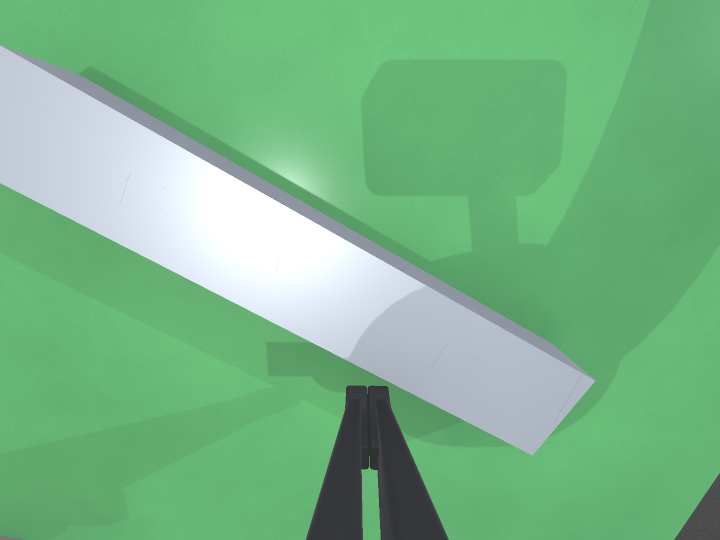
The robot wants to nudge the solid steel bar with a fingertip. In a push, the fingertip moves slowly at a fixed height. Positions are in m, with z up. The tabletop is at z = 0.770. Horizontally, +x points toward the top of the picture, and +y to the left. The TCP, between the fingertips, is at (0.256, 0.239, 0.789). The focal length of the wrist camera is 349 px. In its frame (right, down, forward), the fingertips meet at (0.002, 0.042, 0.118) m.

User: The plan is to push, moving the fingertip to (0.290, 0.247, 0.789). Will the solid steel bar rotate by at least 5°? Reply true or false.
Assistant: true

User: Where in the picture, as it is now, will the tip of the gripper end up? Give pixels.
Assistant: (342, 302)

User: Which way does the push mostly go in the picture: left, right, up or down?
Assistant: up

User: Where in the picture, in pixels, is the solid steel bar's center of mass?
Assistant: (313, 271)

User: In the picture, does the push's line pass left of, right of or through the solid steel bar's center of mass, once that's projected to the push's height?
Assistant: Right of it

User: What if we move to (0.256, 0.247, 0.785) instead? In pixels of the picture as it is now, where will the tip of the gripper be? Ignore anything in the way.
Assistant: (344, 388)

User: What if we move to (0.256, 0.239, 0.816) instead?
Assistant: (369, 459)

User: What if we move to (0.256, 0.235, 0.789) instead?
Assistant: (381, 395)
